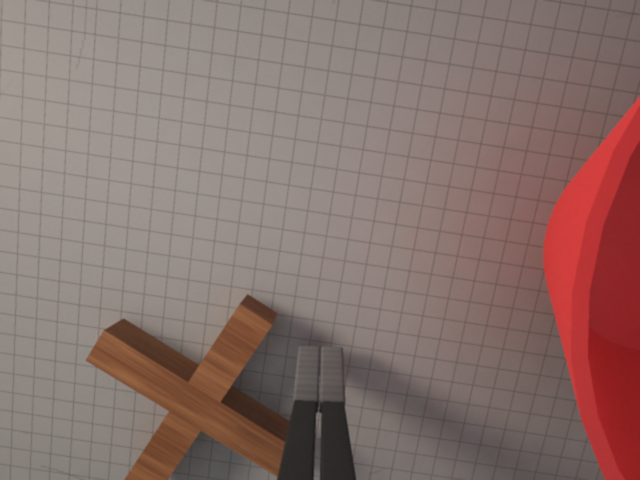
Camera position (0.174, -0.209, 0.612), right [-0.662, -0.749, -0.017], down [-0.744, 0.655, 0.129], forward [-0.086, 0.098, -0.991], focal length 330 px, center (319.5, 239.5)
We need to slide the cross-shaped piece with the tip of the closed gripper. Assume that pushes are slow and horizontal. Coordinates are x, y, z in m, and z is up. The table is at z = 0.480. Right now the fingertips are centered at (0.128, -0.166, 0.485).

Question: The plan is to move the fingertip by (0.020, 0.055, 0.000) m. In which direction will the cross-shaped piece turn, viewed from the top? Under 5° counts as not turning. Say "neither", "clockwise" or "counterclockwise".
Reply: neither

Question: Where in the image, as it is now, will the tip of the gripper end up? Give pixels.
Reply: (191, 399)

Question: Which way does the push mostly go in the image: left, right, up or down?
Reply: left

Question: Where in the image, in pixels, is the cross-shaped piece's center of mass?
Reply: (200, 397)

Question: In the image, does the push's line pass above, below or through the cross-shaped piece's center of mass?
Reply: Through it

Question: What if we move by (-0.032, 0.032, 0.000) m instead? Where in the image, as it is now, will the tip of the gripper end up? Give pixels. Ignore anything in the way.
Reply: (313, 452)

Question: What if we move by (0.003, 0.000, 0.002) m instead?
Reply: (315, 349)

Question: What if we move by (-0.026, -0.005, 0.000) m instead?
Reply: (371, 390)
